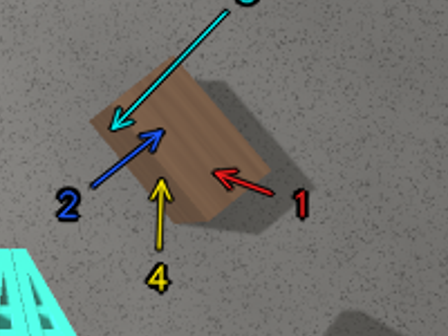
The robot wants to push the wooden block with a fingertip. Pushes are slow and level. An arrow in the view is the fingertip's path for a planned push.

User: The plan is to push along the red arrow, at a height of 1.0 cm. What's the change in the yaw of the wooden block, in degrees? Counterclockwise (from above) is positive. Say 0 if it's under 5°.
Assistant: 0
